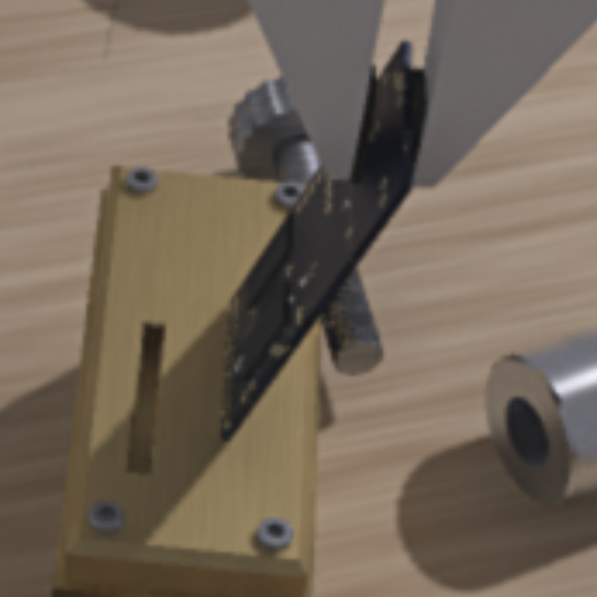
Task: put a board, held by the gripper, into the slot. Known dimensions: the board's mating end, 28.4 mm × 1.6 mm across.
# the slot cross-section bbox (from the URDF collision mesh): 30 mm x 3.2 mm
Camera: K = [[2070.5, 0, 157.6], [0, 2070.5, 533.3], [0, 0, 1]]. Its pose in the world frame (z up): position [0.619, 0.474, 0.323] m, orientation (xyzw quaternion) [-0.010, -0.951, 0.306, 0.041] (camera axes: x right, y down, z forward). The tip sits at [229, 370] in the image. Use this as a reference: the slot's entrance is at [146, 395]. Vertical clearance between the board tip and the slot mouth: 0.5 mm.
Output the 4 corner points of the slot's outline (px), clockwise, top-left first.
[143, 322], [163, 324], [150, 472], [129, 470]
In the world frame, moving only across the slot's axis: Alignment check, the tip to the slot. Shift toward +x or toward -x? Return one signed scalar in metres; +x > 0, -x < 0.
0.013
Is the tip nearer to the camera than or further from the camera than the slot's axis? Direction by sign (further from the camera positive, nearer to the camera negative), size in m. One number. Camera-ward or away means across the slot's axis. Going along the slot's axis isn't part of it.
0.007
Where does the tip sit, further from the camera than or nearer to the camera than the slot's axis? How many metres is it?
0.007 m further
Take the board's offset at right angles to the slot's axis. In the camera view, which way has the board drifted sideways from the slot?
To the right
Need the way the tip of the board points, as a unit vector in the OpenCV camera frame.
[-0.37, 0.52, 0.77]
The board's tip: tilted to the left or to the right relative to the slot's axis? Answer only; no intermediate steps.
left
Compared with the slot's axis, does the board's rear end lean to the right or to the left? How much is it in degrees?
18° right
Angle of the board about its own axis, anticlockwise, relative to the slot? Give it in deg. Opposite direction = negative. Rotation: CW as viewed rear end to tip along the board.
0
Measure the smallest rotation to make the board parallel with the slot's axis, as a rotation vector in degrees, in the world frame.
[3, 18, 0]
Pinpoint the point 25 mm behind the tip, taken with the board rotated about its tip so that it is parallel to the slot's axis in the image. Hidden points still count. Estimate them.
[245, 261]
